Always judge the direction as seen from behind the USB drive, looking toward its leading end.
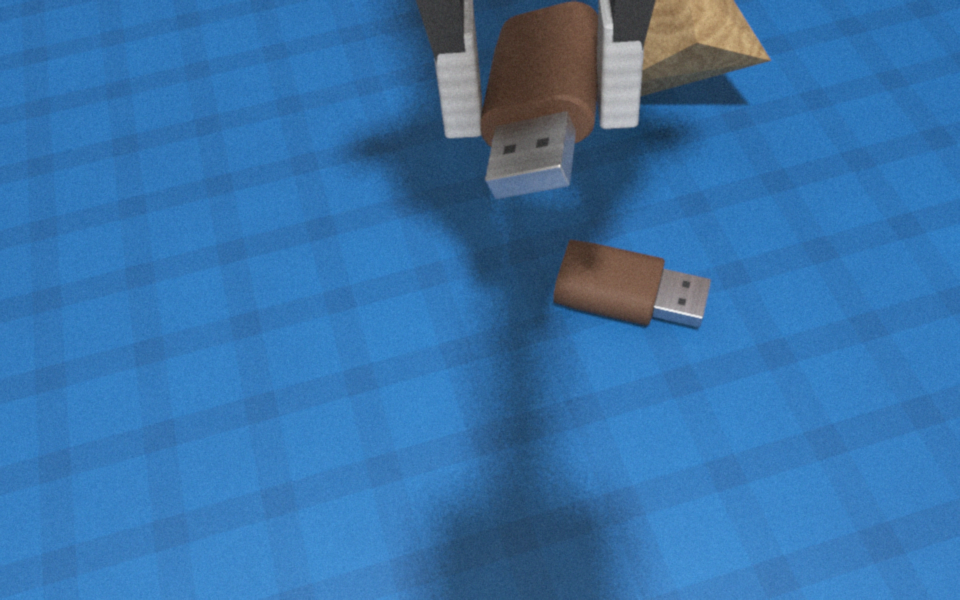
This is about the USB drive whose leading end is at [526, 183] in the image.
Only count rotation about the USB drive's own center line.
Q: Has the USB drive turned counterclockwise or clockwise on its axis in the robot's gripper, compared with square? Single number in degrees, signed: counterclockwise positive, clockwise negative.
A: -18
